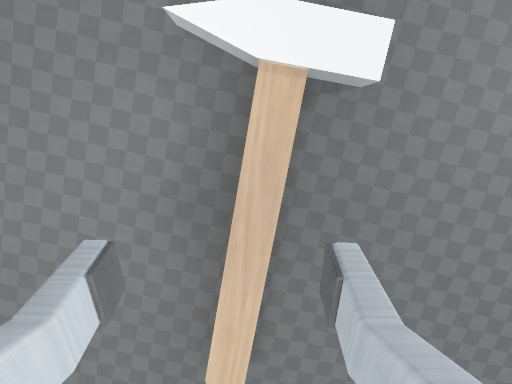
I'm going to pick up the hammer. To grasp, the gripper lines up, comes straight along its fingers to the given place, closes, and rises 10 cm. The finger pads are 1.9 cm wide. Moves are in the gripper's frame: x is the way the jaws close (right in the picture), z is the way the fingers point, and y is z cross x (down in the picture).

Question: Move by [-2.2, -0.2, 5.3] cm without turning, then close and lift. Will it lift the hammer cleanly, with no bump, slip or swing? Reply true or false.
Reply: false

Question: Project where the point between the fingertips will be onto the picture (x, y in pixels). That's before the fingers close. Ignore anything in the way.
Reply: [185, 185]

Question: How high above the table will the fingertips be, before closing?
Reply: 1.5 cm

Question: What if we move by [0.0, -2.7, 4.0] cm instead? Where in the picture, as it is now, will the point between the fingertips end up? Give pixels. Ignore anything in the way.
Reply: [229, 142]

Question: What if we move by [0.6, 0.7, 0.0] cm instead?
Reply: [239, 282]

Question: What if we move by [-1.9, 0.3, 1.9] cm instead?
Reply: [177, 236]

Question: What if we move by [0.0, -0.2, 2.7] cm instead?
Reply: [228, 215]
